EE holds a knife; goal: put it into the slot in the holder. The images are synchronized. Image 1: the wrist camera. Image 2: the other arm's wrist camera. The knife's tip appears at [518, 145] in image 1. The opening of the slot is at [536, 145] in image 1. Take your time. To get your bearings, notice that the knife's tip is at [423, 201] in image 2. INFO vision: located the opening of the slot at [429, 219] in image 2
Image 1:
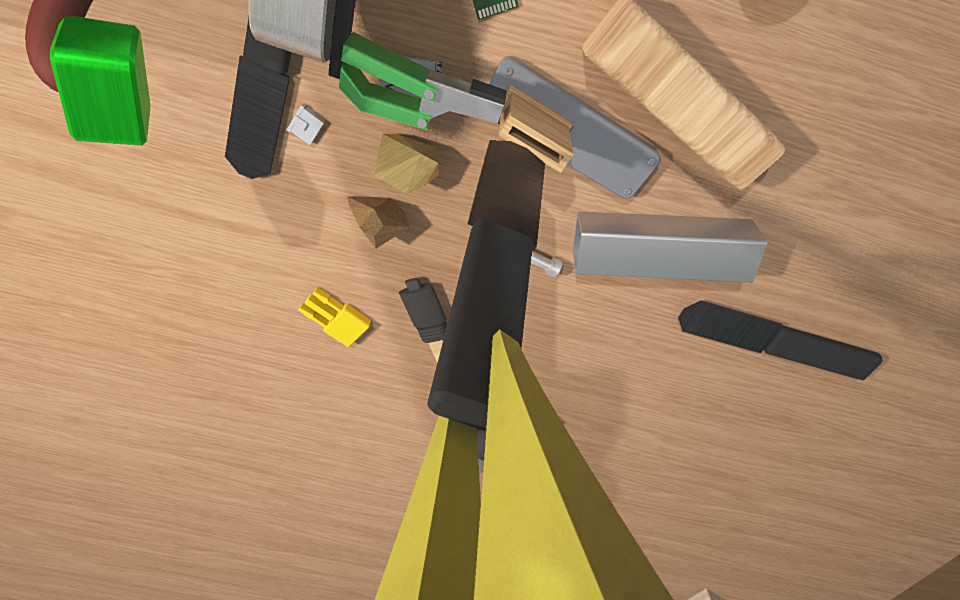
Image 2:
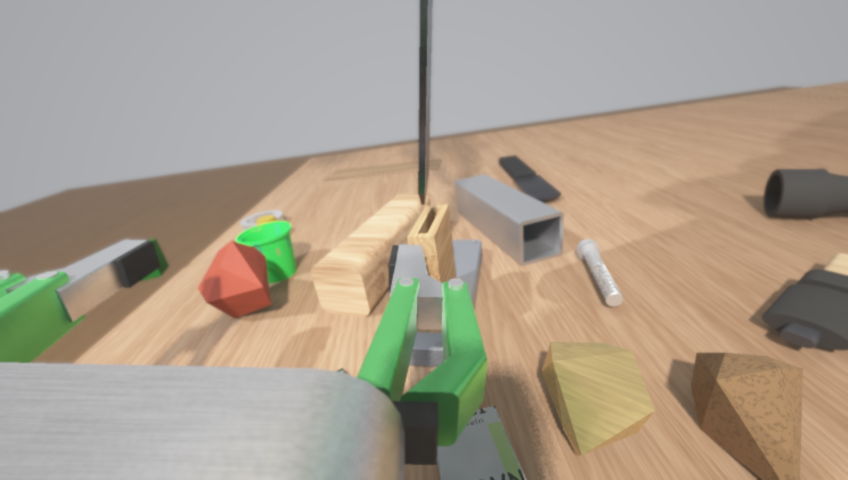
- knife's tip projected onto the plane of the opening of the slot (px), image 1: [518, 136]

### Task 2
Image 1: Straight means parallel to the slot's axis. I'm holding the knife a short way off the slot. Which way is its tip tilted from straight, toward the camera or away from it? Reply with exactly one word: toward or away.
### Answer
toward
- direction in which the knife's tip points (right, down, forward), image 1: [0.13, -0.69, 0.72]

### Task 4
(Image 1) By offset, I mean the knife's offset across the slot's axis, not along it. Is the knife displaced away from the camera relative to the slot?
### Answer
No

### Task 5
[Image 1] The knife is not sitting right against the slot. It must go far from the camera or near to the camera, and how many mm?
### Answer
Far from the camera, by 4 mm.
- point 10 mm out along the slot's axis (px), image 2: [426, 197]
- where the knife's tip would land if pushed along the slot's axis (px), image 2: [427, 228]
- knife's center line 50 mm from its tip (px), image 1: [507, 204]

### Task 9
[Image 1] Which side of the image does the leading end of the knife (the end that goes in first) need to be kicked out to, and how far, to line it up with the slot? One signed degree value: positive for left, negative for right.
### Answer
5°

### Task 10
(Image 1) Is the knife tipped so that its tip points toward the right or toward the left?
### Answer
Its tip points toward the right.

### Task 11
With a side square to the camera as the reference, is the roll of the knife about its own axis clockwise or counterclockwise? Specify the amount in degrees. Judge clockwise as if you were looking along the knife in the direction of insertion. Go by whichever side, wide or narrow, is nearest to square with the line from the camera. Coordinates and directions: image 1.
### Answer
clockwise, 14°

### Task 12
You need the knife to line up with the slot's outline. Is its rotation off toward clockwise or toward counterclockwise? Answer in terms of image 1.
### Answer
It's off toward counterclockwise.

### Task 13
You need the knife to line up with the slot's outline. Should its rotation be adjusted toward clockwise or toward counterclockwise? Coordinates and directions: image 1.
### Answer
It should be adjusted toward clockwise.

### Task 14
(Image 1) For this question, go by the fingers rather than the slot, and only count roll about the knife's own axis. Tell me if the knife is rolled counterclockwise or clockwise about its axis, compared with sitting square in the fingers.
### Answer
counterclockwise
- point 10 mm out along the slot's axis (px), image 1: [536, 152]
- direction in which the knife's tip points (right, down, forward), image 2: [-0.01, 0.89, 0.45]
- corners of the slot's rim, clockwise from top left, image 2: [431, 207], [440, 207], [427, 233], [417, 233]
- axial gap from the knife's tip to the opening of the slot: 12 mm
